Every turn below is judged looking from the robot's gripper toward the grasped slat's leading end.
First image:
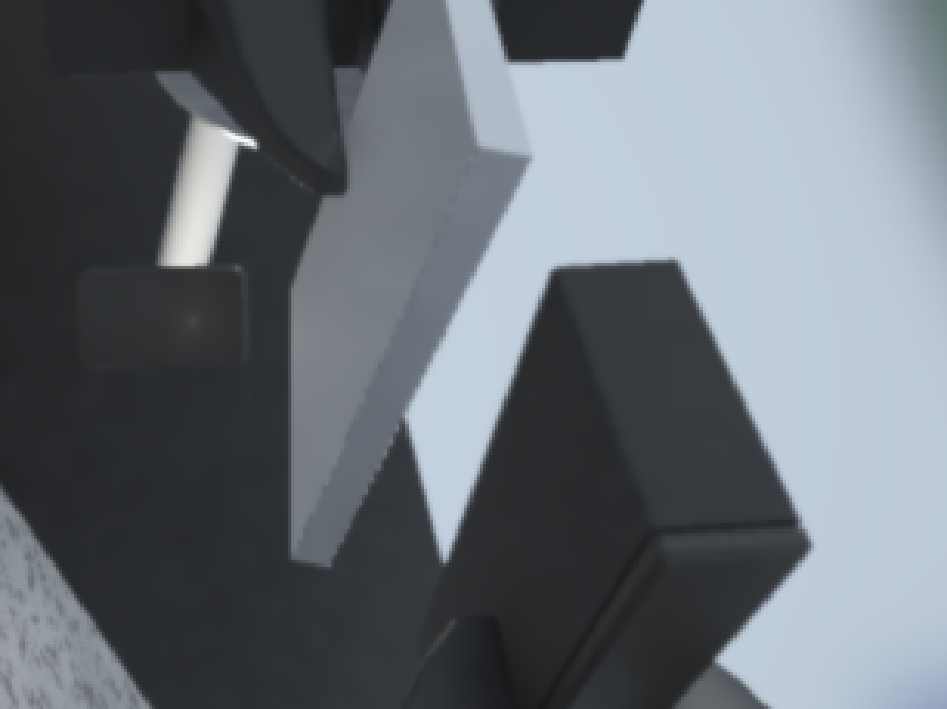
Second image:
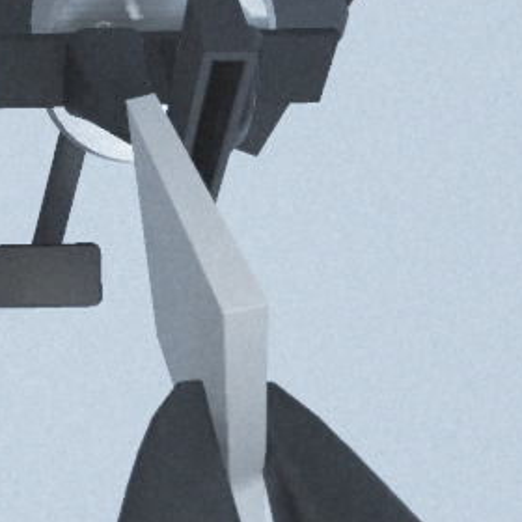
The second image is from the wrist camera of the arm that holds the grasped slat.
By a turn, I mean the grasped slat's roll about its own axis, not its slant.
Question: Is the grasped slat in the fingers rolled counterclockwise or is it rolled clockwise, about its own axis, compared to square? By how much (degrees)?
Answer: 12.3° counterclockwise

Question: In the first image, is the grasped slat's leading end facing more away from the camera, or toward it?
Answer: Toward
